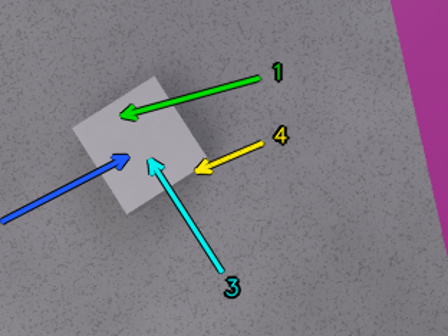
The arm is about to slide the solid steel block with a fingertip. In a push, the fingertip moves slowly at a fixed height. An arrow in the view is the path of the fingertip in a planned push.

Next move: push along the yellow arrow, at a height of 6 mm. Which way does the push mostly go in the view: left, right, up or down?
left

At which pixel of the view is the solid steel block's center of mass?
[143, 147]

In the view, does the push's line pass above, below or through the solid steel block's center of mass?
Below it

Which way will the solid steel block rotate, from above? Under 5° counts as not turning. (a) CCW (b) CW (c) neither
b
